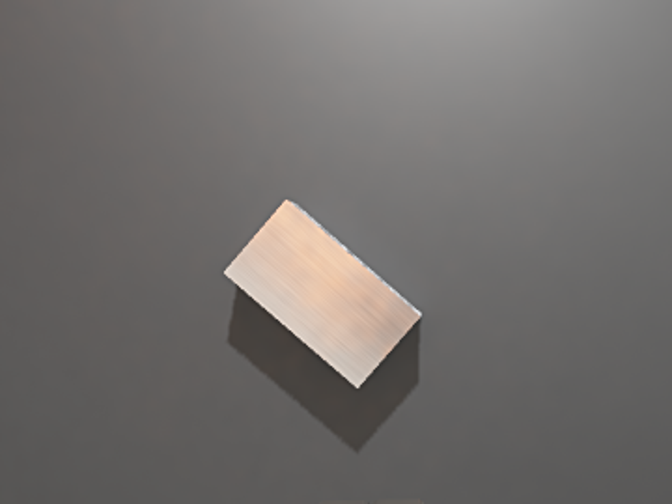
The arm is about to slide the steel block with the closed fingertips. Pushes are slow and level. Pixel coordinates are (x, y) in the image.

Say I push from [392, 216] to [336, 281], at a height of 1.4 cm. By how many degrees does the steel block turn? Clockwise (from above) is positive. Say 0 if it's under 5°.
0
